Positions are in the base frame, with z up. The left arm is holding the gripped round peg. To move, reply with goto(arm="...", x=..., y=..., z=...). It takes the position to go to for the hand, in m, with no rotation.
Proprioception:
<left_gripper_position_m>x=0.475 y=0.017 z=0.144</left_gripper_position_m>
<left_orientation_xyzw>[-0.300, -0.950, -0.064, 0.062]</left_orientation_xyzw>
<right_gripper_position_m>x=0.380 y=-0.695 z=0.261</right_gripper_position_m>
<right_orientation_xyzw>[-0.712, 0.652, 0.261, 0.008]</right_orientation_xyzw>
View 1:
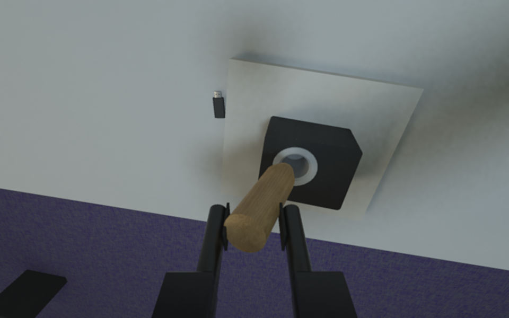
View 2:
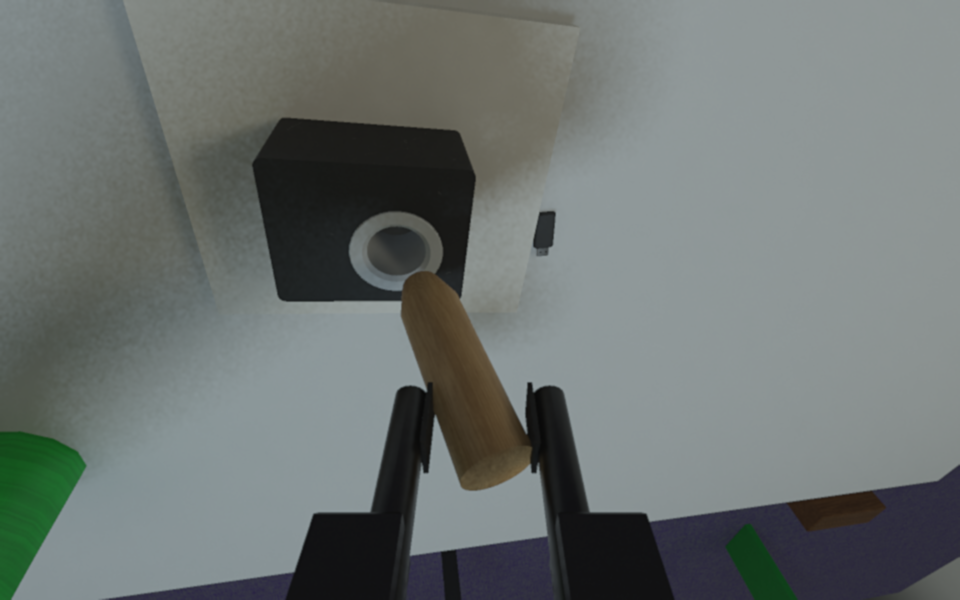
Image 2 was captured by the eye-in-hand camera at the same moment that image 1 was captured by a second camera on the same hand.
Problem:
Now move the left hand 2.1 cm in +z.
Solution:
goto(arm="left", x=0.475, y=0.017, z=0.165)
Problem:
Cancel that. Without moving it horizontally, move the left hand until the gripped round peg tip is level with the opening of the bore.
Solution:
goto(arm="left", x=0.475, y=0.017, z=0.127)
